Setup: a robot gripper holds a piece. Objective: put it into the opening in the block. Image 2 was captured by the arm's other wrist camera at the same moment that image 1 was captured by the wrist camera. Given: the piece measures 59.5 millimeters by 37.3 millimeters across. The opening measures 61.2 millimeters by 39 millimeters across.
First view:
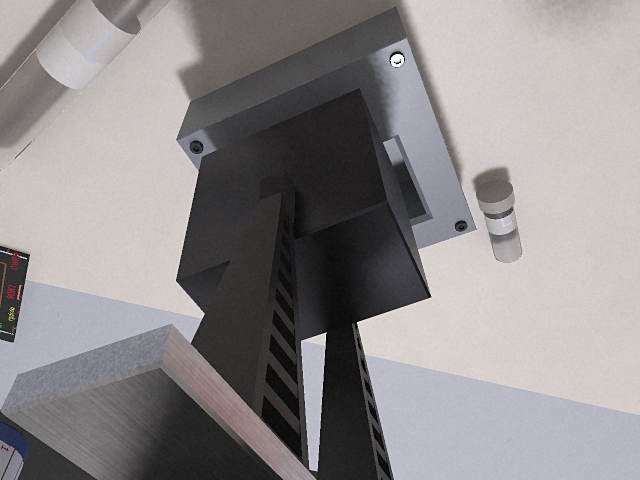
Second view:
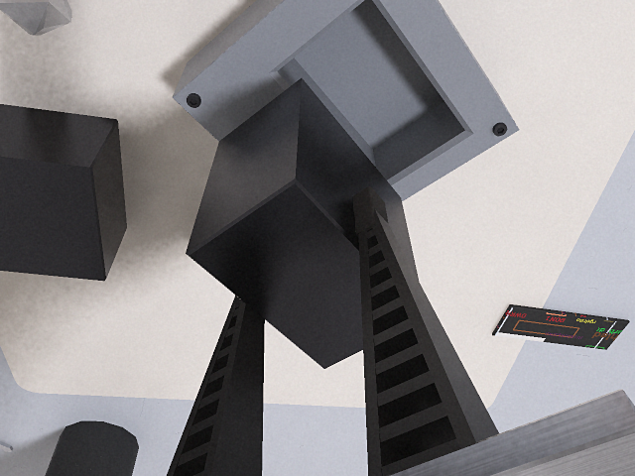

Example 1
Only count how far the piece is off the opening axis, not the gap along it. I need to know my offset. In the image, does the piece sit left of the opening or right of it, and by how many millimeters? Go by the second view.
Left of it, 24 mm

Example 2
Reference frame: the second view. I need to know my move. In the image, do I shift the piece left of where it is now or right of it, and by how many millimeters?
Right of it, 24 mm

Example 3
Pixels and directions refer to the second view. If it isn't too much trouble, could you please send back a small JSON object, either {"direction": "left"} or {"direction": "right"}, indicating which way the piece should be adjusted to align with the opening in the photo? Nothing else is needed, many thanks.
{"direction": "right"}

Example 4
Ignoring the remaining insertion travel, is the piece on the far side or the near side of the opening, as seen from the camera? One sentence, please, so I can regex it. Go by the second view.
It is on the far side.

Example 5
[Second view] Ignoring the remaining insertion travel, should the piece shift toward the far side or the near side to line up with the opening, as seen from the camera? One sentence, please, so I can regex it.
It should shift toward the near side.

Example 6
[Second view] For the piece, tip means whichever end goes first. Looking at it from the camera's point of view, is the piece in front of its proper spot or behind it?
behind

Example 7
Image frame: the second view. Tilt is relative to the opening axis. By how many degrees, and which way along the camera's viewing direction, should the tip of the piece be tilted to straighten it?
2° toward the camera

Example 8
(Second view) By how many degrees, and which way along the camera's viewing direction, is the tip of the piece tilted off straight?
2° away from the camera

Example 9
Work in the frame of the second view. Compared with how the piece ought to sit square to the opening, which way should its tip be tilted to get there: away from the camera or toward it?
Toward it
